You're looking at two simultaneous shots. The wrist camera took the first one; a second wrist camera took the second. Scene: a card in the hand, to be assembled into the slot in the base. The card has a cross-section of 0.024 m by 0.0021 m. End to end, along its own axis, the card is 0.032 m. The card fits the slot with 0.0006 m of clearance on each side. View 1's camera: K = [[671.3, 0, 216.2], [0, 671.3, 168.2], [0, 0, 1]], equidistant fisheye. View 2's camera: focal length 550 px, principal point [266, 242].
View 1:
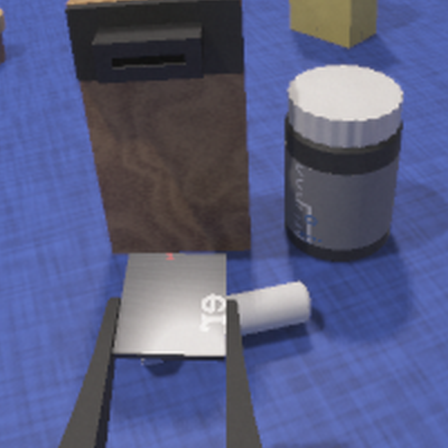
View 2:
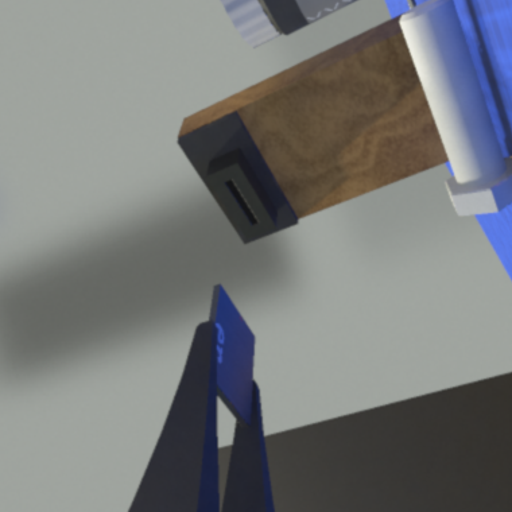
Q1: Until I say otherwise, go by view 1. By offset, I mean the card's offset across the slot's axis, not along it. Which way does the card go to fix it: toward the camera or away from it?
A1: Toward the camera, 8.7 mm.
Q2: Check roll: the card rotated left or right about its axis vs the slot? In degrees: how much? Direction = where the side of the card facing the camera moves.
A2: Right, 3°
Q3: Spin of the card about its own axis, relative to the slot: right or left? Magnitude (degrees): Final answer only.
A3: Right, 3°
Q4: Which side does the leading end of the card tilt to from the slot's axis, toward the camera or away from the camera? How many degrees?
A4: 0°
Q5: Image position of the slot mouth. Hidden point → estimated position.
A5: [147, 61]
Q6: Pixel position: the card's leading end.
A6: [177, 256]
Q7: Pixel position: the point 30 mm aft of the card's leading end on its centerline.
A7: [169, 350]
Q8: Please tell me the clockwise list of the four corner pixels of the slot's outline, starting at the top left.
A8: [111, 59], [184, 54], [184, 63], [112, 67]
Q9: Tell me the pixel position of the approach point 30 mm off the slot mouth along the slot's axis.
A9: [138, 104]
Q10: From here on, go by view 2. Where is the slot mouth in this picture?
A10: [242, 203]
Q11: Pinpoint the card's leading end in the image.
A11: [235, 311]
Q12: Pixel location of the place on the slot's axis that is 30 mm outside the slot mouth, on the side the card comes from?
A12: [237, 245]
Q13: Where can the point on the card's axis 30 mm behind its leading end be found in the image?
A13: [227, 395]
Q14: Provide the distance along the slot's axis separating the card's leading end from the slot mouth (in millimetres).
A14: 85.1 mm
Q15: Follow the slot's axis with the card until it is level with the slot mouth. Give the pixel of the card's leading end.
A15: [251, 167]
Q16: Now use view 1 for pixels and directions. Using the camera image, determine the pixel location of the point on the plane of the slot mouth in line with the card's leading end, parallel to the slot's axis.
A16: [191, 90]
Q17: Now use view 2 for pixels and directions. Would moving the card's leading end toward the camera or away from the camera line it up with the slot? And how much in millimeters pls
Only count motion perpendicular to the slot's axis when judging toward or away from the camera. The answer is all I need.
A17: Away, 18.6 mm
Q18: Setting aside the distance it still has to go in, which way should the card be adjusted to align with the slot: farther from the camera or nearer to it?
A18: Farther
